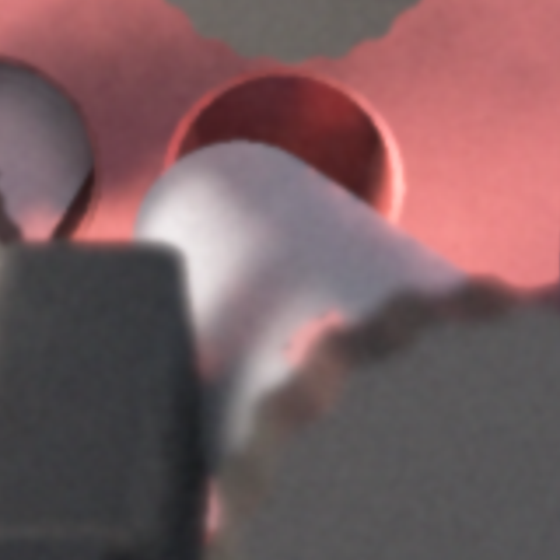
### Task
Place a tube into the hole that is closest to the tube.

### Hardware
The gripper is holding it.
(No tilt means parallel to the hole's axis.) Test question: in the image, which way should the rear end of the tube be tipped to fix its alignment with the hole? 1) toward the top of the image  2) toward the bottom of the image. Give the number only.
2

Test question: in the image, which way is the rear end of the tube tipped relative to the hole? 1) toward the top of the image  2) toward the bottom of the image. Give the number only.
1

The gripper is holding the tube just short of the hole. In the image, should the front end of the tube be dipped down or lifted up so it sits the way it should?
up

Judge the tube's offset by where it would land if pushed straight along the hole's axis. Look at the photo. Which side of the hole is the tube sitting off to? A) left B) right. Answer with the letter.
A

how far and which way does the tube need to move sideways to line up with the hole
3 mm right

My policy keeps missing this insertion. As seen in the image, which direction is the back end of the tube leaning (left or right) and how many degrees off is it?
Right, 9 degrees

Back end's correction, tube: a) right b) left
b
